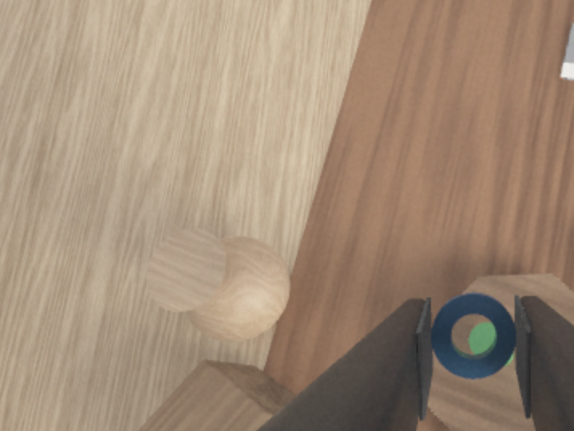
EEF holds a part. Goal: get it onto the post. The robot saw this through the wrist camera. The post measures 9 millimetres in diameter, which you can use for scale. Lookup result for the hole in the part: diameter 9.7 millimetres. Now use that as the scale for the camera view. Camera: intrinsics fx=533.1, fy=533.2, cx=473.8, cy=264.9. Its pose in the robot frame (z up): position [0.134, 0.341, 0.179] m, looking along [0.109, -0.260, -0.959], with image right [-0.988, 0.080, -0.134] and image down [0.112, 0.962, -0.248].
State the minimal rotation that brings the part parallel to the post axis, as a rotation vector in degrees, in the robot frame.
[17, 7, 0]

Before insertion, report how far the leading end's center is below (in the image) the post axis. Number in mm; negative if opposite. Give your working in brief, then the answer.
Leading end at [473, 332], post at [486, 340]
Gap along the axis ≈ 13.5 mm
Pushed straight on, it lands at [480, 339]
Its miss has a component of 0.7 px up in the image
Scale that way ≈ 4.06 px/mm
Offset = 0.7 / 4.06 = 0.2 mm
So: -0.2

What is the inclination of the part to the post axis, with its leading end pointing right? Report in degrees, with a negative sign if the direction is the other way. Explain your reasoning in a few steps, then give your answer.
Leading end at [473, 332]
10 mm back along its center line: [474, 340]
If it were straight, that would be at [466, 326]
The difference has a component of 7.3 px right
At about 4.84 px/mm, that's 7.3 / 4.84 = 1.5 mm
Its rear end leans asin(1.5 / 10) = 9° that way, so its leading end points left
So: -9

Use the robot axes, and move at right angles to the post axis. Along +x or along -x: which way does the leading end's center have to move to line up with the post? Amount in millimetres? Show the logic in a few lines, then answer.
Move right ≈ 1.5 mm, along [-1.00, 0.08, 0.00]
Move down in the image ≈ 0.2 mm, along [0.08, 1.00, 0.00]
x: 1.5 × -1.0 + 0.2 × 0.08 = -1.5 mm
So: 1.5 mm -x

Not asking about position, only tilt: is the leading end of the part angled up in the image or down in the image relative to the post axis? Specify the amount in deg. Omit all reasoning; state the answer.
17° up

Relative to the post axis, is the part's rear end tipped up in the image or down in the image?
down

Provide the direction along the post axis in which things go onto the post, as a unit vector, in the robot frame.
[0.00, 0.00, -1.00]
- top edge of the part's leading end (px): [473, 292]
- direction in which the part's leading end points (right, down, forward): [-0.02, -0.04, 1.00]
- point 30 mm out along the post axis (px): [469, 322]
